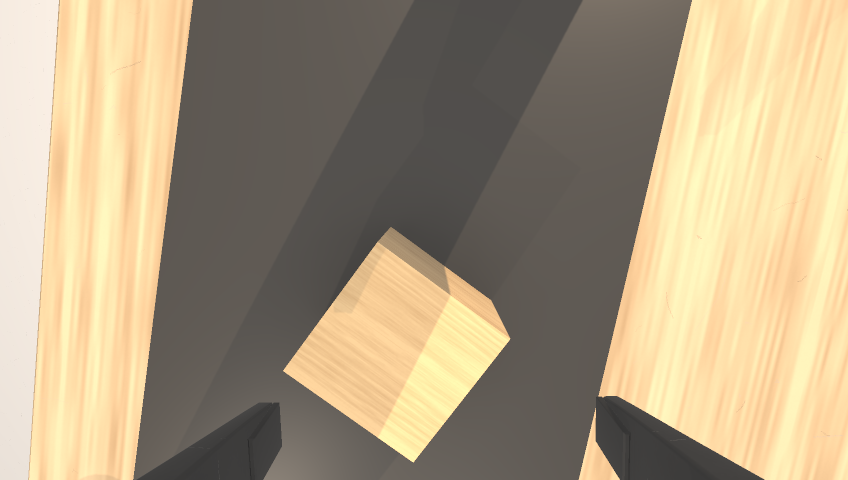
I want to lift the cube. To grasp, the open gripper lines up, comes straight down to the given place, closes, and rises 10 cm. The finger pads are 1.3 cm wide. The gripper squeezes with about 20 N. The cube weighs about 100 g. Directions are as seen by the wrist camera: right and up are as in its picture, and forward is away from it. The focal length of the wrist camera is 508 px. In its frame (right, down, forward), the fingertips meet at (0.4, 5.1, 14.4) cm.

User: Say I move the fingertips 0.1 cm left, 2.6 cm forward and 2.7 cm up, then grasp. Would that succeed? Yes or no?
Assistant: No
